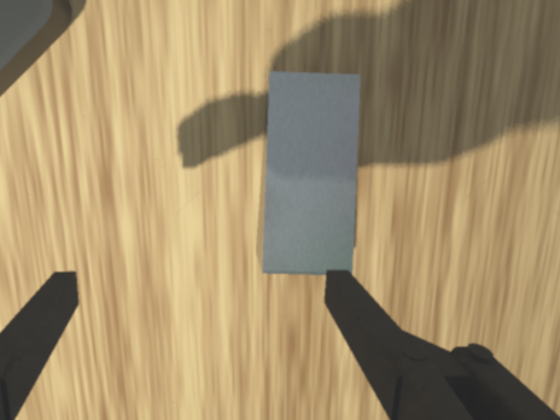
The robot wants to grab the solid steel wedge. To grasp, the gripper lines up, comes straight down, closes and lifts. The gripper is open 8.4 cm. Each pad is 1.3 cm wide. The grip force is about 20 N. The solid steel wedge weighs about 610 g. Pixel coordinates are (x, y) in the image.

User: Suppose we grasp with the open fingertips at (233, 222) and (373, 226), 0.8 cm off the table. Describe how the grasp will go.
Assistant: It's held firmly, and lifts cleanly.
